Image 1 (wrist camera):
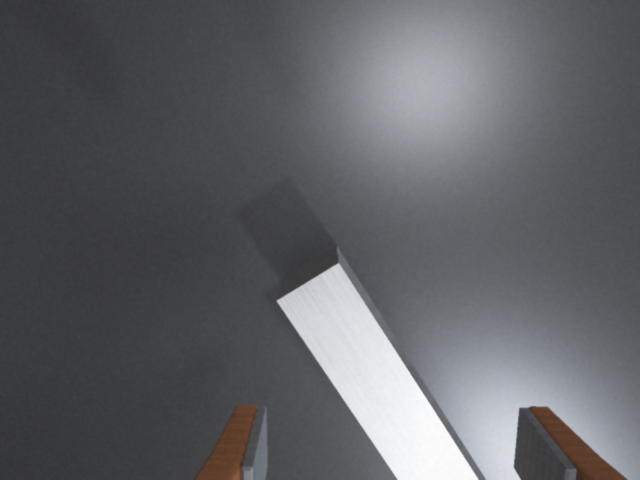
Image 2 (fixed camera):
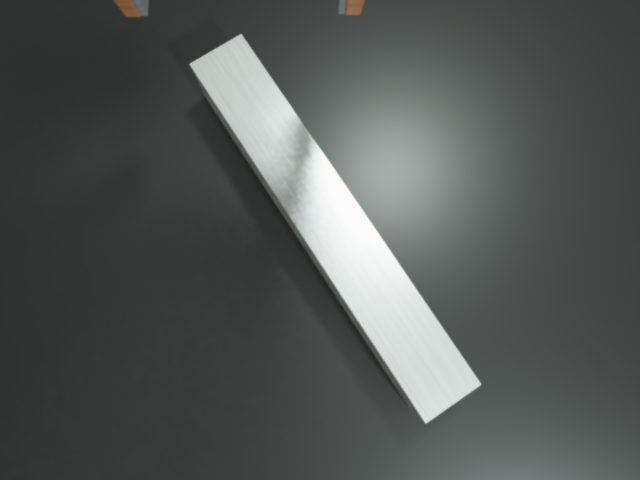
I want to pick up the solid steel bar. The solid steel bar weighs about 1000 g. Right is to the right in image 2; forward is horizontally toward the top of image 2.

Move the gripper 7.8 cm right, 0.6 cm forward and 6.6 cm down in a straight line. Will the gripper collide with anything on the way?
No.
